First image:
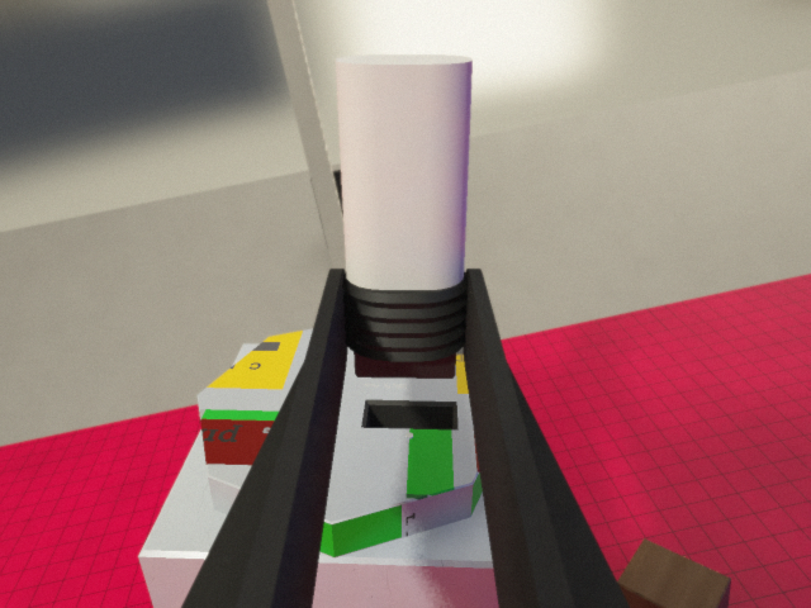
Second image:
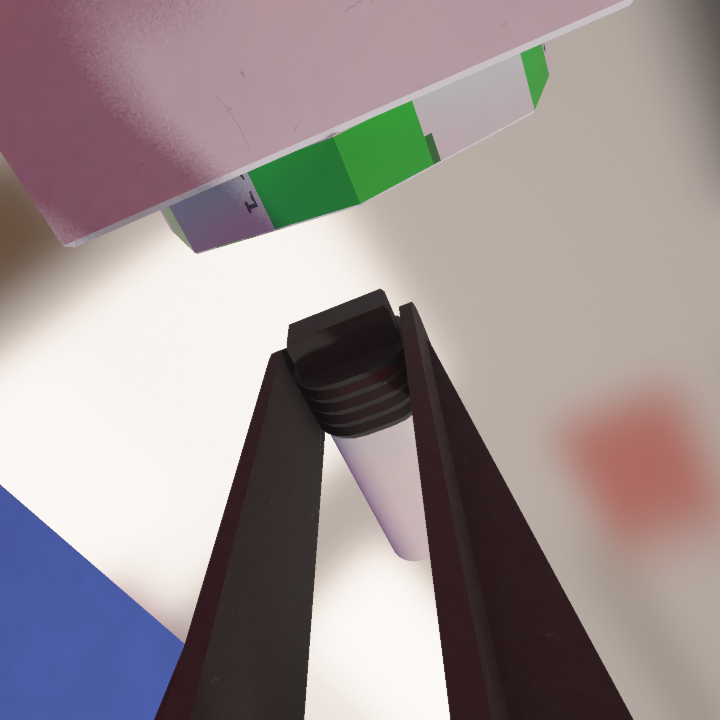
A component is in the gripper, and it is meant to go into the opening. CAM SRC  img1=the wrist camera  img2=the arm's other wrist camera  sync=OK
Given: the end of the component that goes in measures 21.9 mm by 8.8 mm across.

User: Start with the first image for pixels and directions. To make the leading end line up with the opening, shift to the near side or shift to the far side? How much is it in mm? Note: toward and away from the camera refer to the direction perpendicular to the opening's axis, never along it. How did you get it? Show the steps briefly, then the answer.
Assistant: The first image: leading end at [405, 367], opening at [410, 414]
The second image: leading end at [334, 315], opening at [284, 189]
Let g be the gap along the axis, d the offset away from the first image's camera, and s the offset to the right in the first image
s ≈ -1.2 mm
In the first image it looks 10.3 mm out along the axis: 0.78 g + 0.63 d = 10.3
In the second image it looks 26.3 mm out along the axis: 0.98 g - 0.17 d - 0.03 s = 26.3
Solving: g = 24.4 mm, d = -13.9 mm
Answer: Far side, 13.9 mm

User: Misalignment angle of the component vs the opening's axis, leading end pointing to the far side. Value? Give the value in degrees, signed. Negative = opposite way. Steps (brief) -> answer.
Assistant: If it were straight, the component would be seen about 55° from end-on
It's seen about 57° from end-on
Its rear end leans 57 - 55 = 2° to the far side, so its leading end points to the near side
Answer: -2

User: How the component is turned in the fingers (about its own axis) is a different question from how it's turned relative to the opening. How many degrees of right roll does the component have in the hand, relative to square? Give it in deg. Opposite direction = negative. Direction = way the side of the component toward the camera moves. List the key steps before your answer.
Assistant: Across its leading end, its midline runs from [359, 367] to [452, 368]
Square in the fingers, that would run from [359, 368] to [451, 367]
So it's rolled about 2° left
Answer: -2

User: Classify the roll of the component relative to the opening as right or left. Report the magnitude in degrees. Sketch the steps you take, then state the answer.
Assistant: Across its leading end, its midline runs from [359, 367] to [452, 368]
Matched to the opening, that would run from [359, 367] to [452, 368]
So it's rolled about 0°
Answer: 0°
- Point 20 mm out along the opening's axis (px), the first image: [410, 350]
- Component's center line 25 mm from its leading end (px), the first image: [405, 265]
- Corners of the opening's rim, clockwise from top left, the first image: [368, 401], [453, 403], [454, 427], [365, 425]
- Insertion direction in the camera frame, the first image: [0.00, 0.88, 0.48]
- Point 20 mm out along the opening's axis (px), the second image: [323, 274]
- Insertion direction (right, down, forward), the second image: [-0.38, -0.81, -0.45]
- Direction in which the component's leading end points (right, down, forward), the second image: [-0.38, -0.79, -0.48]
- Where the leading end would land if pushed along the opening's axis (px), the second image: [282, 205]
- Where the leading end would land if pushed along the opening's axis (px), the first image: [405, 450]
